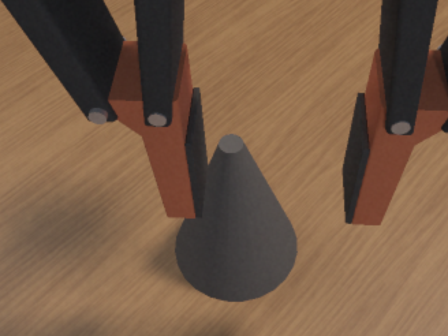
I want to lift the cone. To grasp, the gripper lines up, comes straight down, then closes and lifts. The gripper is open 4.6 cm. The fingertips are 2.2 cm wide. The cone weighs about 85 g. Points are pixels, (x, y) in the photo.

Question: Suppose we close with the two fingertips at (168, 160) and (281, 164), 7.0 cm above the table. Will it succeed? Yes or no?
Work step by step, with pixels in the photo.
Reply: Way in: clear.
The fingers overlap it by 1.0 cm from their tips.
Width at the pads: 1.6 cm
Once gripped, the pads press on it about 20° from head-on.
Weight: about 85 g
Center of mass: (235, 219), 0.0 cm horizontally from the middle of where it's gripped
The pads can hold that.
Answer: Yes
